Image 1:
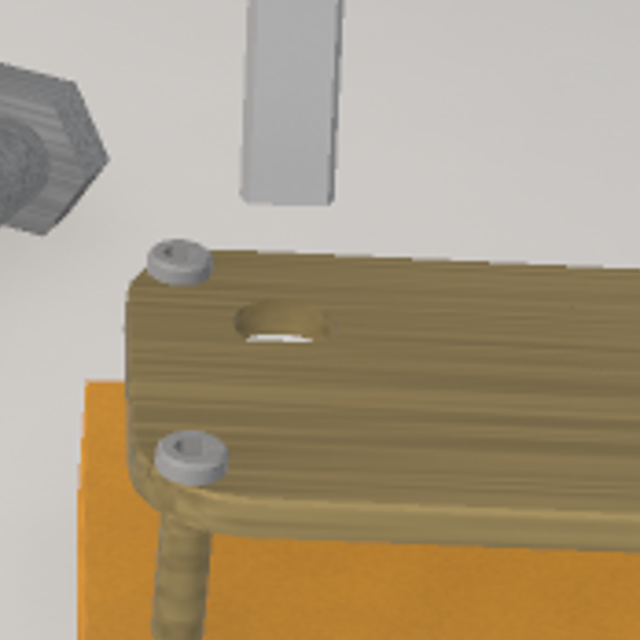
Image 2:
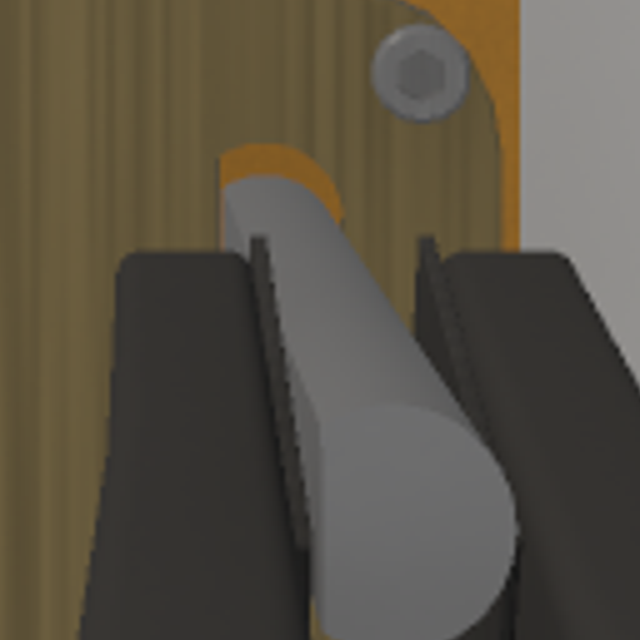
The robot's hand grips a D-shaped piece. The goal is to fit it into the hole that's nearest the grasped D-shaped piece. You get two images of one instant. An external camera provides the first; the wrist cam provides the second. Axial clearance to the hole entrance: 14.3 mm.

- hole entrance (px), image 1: (285,325)
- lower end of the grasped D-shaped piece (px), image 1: (287,195)
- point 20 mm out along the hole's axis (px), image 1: (303,145)
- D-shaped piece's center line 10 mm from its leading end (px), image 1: (291,99)
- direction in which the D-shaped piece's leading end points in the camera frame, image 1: [-0.05, 0.96, 0.28]
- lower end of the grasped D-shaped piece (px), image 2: (265,249)
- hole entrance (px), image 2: (265,219)
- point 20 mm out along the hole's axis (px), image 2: (259,288)
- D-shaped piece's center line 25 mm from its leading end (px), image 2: (306,340)
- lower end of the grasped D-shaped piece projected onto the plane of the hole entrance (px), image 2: (269,203)
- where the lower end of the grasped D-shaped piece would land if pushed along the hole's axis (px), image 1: (274,323)

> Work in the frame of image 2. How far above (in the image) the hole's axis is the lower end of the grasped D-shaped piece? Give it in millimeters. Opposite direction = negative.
1

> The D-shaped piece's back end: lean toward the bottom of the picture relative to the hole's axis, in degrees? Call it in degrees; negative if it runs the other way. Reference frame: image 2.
-2

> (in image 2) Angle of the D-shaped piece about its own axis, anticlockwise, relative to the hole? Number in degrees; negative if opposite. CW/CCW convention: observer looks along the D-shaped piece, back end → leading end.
0

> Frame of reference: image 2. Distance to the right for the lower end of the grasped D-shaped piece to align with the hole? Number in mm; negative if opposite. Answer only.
0

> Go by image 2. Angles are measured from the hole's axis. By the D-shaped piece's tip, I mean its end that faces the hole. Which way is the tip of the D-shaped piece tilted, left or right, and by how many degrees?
Left, 6 degrees

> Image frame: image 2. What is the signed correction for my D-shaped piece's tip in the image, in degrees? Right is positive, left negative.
6°
